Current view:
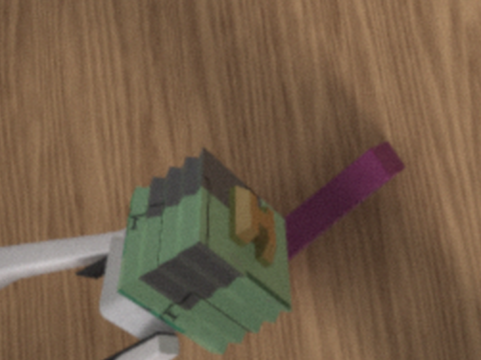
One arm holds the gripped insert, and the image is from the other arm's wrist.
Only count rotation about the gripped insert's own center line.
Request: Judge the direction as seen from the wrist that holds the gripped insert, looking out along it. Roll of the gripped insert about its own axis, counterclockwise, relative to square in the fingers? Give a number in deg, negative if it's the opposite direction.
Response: +19
